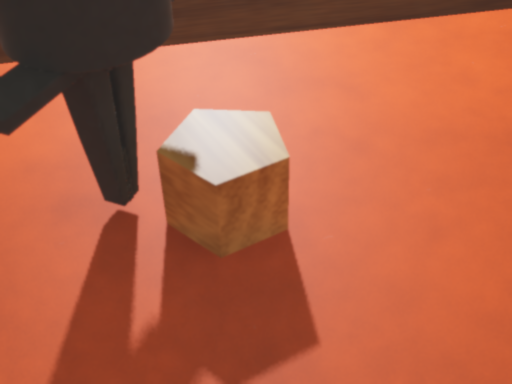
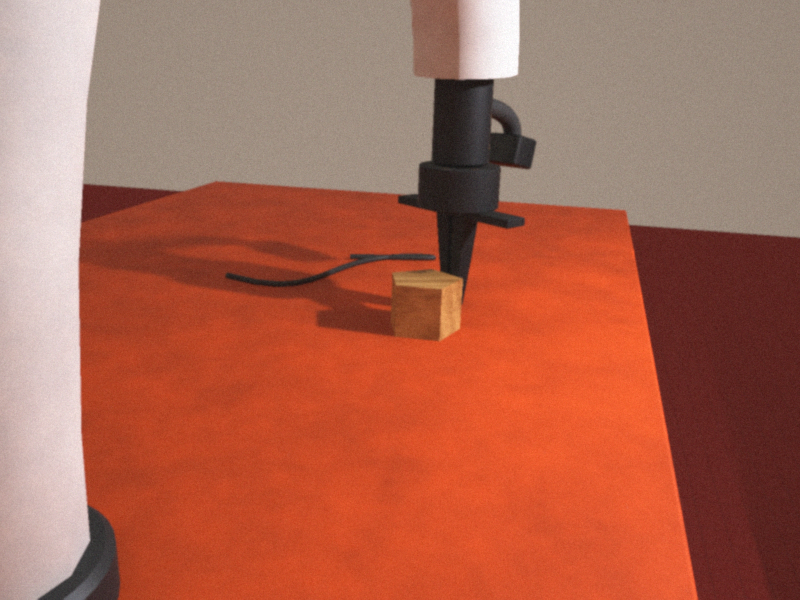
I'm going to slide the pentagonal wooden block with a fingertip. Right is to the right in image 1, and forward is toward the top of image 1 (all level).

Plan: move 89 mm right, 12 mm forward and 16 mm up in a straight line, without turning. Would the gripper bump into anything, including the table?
Yes.
